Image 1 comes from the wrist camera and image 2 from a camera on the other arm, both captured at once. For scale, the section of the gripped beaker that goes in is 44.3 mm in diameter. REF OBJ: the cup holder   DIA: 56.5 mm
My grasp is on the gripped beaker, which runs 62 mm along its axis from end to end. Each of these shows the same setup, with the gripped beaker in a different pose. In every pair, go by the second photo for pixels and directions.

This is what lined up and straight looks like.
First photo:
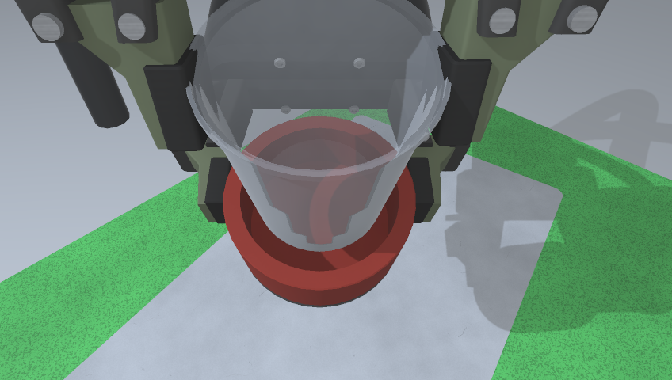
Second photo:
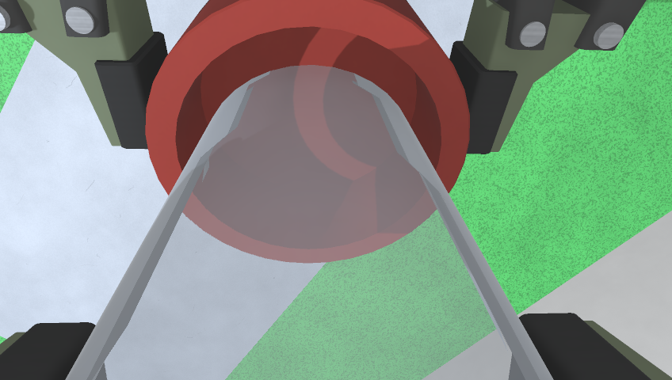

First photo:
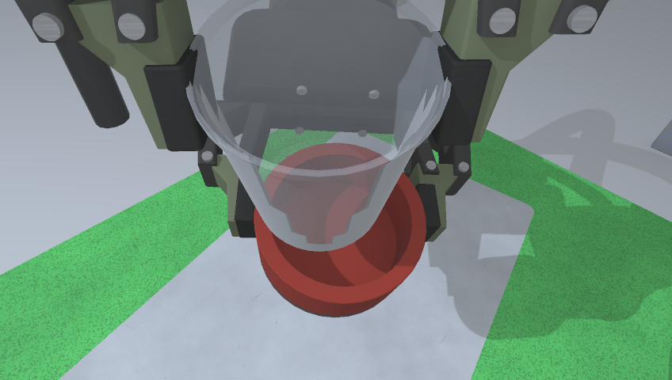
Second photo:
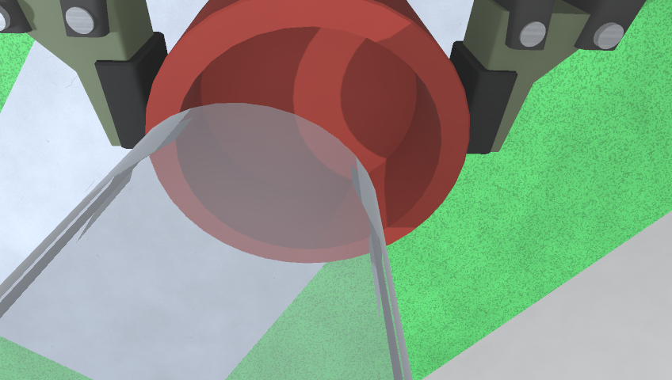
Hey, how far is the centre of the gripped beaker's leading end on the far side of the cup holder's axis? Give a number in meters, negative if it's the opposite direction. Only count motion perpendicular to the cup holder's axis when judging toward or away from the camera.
0.000
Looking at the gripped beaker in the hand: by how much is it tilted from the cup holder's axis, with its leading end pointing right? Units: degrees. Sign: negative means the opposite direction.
5
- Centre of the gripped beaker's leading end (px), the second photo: [253, 215]
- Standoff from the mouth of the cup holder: 0.018 m

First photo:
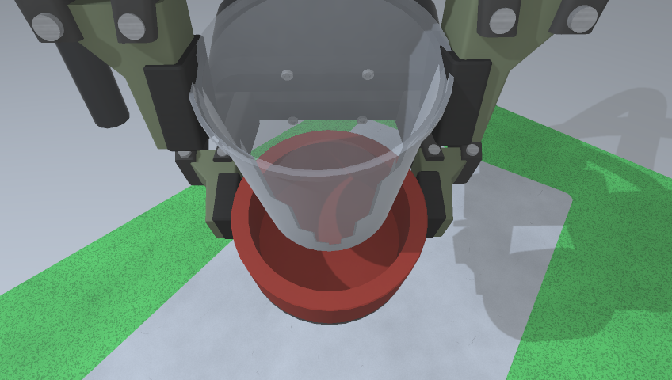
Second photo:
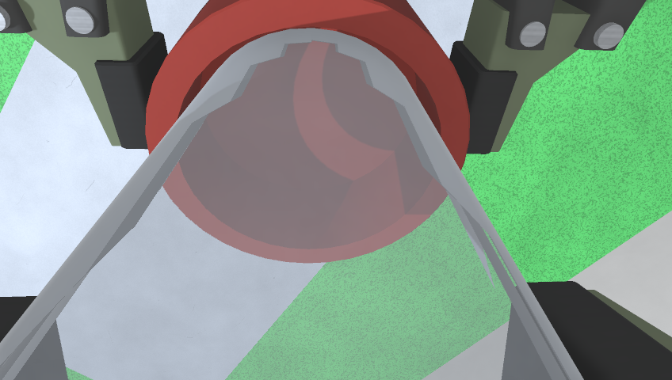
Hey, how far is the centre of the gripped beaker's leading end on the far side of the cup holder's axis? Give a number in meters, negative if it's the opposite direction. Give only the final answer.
-0.007
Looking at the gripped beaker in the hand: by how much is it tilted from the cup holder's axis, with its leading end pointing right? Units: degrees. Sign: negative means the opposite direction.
2
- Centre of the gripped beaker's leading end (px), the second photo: [310, 140]
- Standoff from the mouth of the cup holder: 0.002 m

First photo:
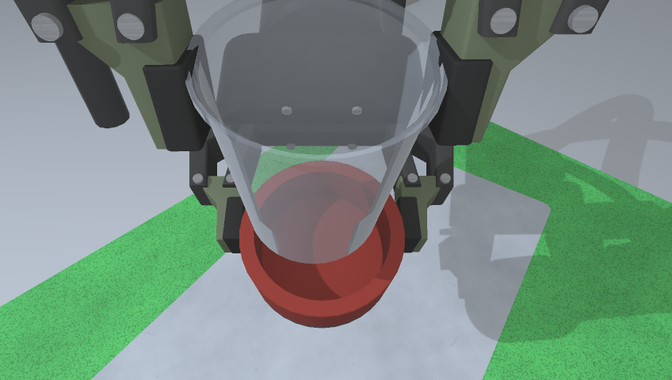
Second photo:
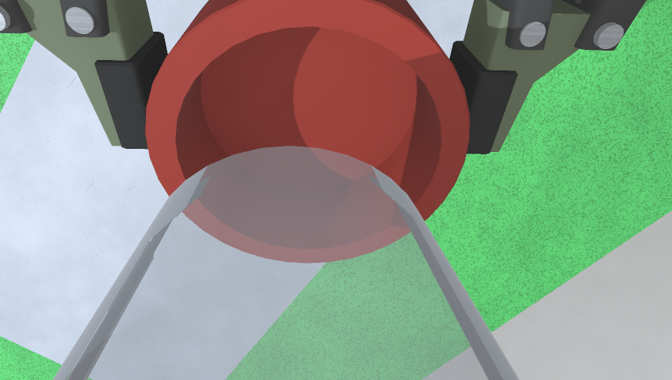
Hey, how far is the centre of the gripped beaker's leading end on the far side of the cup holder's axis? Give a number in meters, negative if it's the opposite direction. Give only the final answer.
0.001
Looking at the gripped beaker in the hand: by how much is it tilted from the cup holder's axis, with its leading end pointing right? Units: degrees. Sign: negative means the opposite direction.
-2
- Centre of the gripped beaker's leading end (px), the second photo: [291, 268]
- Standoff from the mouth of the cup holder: 0.029 m

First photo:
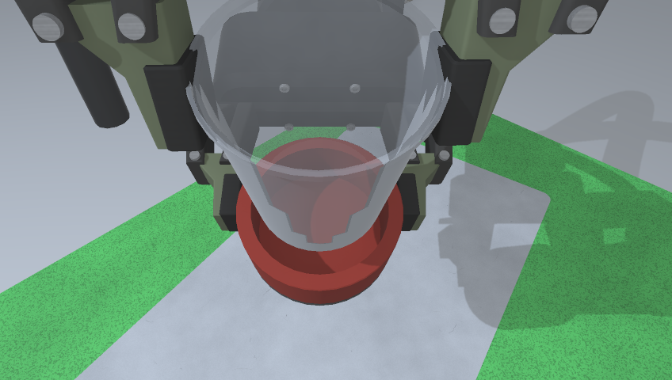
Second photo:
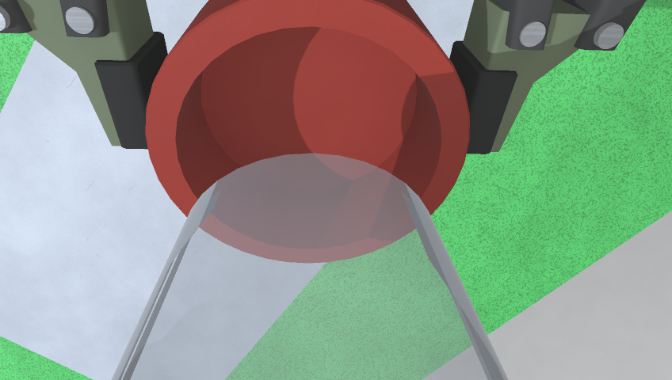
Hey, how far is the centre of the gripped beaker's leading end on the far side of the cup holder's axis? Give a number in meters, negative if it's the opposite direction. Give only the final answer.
0.004
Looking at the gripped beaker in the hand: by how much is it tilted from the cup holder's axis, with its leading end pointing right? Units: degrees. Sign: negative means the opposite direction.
0
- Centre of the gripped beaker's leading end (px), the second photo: [310, 255]
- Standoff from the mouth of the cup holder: 0.023 m

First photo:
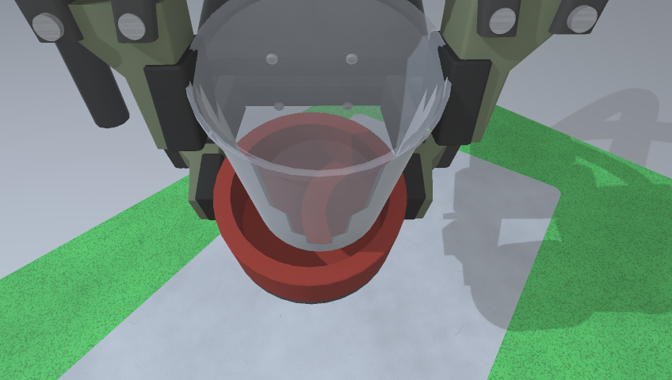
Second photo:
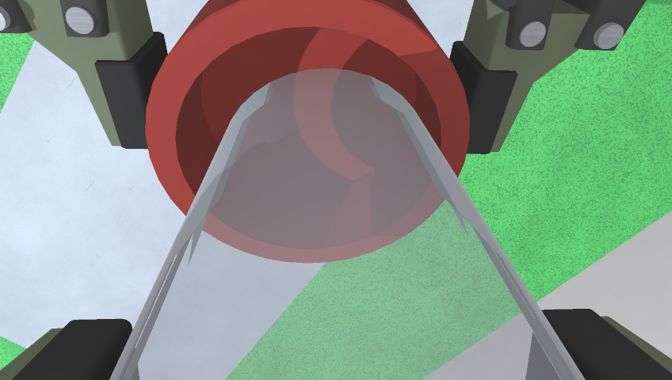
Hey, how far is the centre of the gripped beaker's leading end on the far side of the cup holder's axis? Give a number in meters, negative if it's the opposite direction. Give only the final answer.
0.001
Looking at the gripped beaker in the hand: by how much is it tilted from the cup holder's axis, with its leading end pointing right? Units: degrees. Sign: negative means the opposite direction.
0
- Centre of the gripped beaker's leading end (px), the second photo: [325, 166]
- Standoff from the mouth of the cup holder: 0.000 m
